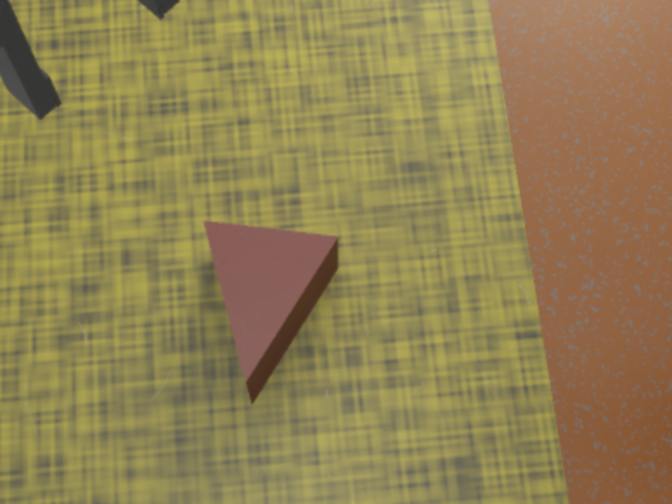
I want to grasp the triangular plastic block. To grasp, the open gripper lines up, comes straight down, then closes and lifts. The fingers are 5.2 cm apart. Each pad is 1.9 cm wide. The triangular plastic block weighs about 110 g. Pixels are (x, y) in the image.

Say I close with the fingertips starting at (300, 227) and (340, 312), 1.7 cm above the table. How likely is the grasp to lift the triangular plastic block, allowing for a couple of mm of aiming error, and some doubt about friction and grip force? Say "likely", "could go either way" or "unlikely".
could go either way
